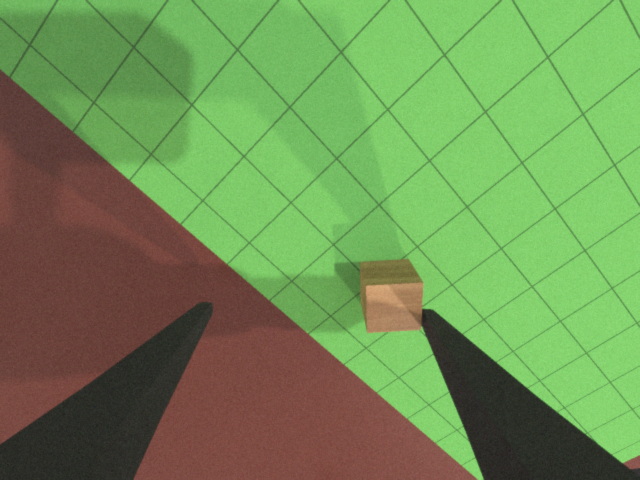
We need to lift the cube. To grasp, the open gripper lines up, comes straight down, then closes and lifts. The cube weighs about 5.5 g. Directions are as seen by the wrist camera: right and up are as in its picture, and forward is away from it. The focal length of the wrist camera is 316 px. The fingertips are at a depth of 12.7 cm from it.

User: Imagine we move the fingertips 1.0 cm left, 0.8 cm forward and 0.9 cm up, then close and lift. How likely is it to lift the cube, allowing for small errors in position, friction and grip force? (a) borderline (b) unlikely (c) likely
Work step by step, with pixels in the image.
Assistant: Open fingertips: (195, 280) and (389, 286)
Their height above the table: 0.3 cm
Way in: a finger hits the cube at (399, 303).
Answer: b
